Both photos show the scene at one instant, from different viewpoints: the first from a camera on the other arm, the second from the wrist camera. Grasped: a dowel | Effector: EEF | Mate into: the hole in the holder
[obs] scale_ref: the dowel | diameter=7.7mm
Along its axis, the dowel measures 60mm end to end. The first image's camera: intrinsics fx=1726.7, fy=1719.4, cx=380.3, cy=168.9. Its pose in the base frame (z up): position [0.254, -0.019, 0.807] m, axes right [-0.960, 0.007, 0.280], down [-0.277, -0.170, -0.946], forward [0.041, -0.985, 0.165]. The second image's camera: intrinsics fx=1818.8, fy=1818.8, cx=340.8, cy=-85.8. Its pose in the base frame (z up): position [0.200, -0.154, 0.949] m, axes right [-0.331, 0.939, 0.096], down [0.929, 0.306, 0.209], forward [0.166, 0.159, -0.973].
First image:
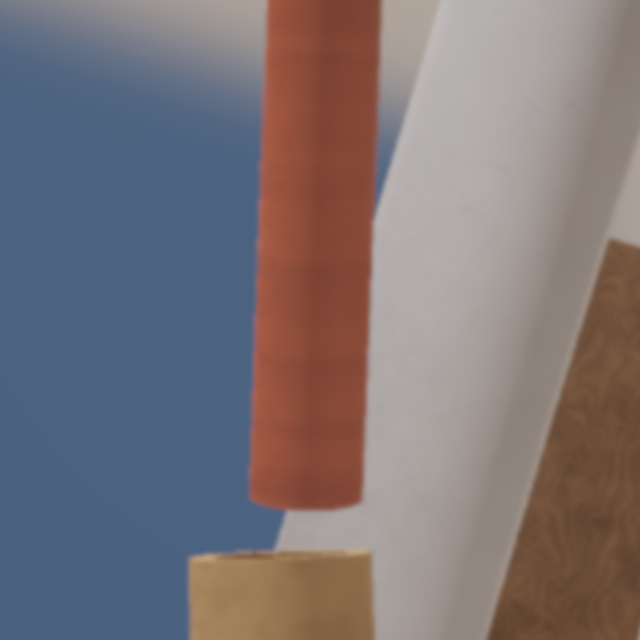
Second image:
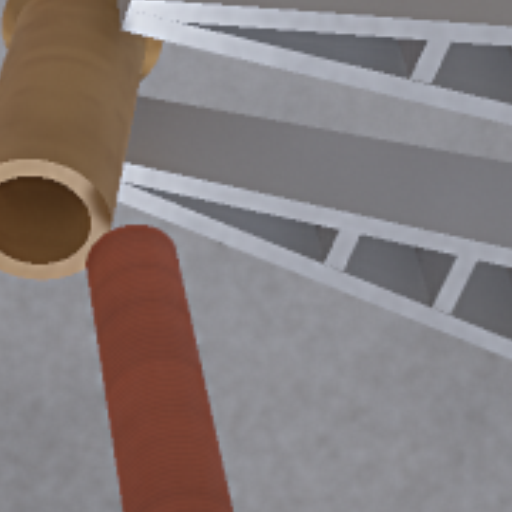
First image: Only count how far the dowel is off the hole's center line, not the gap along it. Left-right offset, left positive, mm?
-1.9 mm
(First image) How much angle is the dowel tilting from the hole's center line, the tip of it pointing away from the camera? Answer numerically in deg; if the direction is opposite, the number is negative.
12.8
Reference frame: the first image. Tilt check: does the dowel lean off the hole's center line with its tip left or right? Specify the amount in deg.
Left, 3.7 degrees
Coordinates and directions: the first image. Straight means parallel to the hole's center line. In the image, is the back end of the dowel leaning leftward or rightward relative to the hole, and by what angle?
Rightward, 3.7°
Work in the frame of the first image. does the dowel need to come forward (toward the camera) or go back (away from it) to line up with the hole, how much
back, 8.6 mm
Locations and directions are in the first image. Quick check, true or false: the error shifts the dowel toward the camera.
True
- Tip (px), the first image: (306, 497)
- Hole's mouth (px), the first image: (280, 554)
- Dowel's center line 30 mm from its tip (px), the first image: (322, 54)
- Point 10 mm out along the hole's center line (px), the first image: (276, 415)
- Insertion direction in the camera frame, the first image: [0.04, 0.98, -0.17]
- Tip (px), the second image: (131, 260)
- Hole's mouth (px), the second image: (35, 220)
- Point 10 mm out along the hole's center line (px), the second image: (15, 299)
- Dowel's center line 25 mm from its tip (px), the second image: (172, 483)
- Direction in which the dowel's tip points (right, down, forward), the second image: [-0.22, -0.49, 0.85]
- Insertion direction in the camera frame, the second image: [0.01, -0.49, 0.87]
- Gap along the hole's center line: 4.2 mm
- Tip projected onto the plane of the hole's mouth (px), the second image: (137, 228)
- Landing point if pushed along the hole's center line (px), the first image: (308, 560)
